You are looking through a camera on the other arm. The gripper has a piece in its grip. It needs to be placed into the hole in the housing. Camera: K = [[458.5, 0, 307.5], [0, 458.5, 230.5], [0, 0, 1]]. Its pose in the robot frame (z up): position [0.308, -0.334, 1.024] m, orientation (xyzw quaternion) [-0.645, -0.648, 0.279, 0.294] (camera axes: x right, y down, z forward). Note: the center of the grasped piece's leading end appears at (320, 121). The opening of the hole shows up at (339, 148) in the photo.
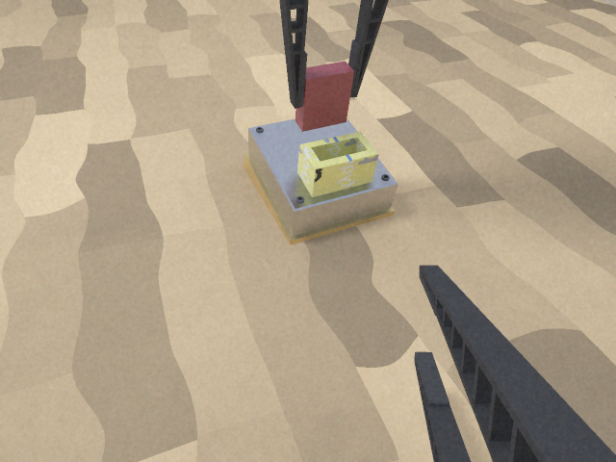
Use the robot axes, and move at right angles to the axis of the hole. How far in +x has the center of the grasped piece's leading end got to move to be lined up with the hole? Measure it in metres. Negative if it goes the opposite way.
0.0189
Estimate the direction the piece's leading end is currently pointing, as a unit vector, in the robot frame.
[-0.13, -0.05, -0.99]
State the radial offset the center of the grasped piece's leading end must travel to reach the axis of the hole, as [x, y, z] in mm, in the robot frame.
[18.9, 9.6, -3.0]
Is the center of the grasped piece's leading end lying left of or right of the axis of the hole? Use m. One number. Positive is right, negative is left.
-0.0118
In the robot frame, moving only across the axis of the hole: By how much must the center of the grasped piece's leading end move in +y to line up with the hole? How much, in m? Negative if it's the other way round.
0.0096
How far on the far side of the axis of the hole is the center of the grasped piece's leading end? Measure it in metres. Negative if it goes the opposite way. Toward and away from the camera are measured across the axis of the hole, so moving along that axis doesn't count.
0.0179
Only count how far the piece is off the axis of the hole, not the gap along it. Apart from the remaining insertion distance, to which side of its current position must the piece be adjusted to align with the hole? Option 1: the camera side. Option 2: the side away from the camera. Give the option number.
1
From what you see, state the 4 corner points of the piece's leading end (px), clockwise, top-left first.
(295, 121), (338, 112), (346, 122), (302, 132)
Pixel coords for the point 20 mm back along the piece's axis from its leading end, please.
(324, 89)
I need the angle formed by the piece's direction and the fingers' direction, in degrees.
1
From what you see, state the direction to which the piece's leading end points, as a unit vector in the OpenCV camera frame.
[-0.07, 0.65, 0.76]
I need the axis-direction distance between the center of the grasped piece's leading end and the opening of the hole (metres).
0.0023
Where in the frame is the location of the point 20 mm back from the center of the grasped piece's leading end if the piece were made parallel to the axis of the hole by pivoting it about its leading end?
(324, 89)
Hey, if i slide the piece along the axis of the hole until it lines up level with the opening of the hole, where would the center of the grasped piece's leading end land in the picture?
(320, 125)
